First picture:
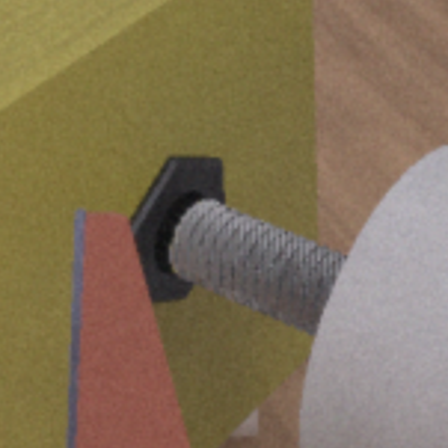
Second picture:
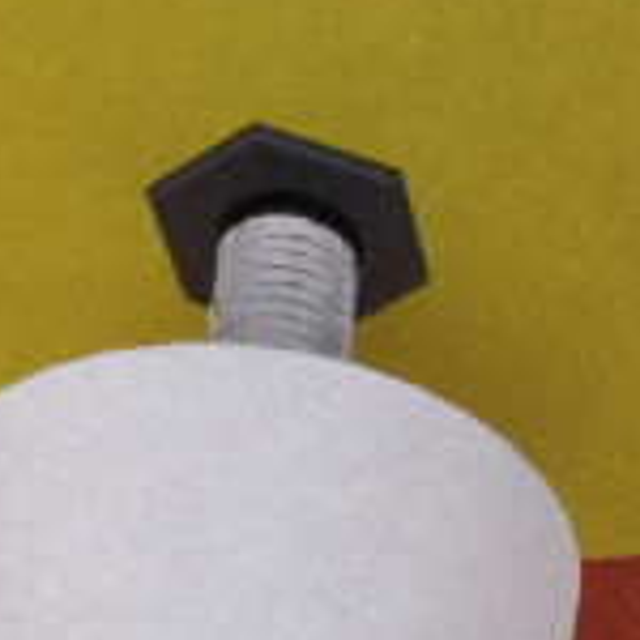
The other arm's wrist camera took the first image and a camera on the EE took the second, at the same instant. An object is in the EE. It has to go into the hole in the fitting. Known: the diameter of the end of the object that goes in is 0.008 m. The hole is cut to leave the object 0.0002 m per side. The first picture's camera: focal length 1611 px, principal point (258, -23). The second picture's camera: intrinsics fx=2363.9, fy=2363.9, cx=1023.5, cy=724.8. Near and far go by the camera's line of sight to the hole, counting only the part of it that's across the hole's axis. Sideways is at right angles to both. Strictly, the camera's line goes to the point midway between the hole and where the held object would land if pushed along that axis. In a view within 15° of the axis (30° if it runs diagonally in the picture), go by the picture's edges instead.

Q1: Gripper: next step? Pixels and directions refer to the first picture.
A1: It's lined up and straight, so push it straight in.
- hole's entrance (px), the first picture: (182, 232)
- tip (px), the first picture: (194, 238)
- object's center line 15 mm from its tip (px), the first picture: (326, 293)
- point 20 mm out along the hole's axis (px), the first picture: (359, 307)
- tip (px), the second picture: (288, 263)
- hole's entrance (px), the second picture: (290, 245)
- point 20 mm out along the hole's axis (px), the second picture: (264, 501)
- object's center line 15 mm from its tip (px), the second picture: (268, 452)
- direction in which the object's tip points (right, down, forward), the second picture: [-0.11, -0.81, 0.58]
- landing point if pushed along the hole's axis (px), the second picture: (289, 245)
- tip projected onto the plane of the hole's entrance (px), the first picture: (181, 232)
